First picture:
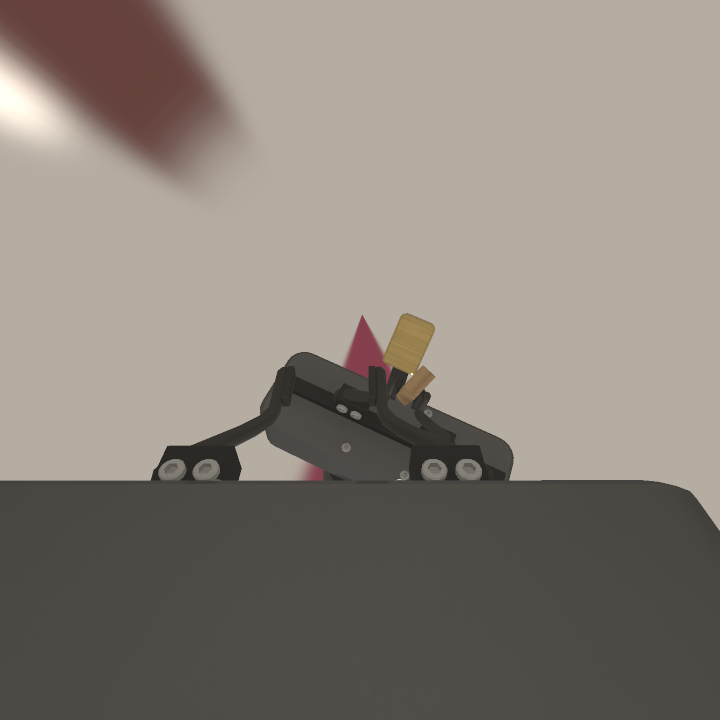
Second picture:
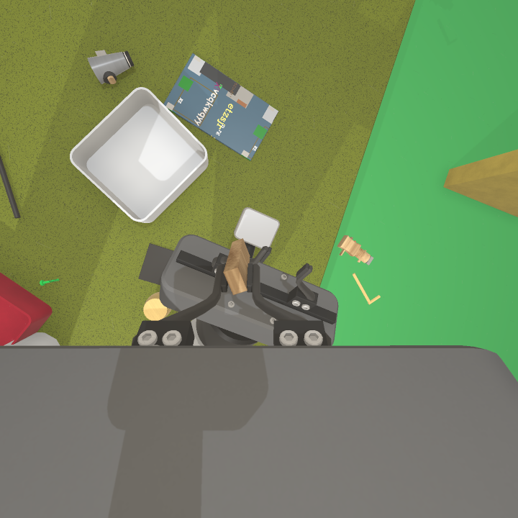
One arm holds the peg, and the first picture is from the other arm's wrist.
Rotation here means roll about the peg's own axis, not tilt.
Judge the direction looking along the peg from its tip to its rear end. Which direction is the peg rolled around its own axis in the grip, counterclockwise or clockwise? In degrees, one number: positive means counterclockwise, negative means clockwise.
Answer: -19
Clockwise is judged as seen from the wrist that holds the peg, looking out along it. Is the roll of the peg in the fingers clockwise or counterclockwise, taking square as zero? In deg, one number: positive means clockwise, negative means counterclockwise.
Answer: -19
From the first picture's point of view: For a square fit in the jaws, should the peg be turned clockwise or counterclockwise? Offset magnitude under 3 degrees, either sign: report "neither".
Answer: Counterclockwise
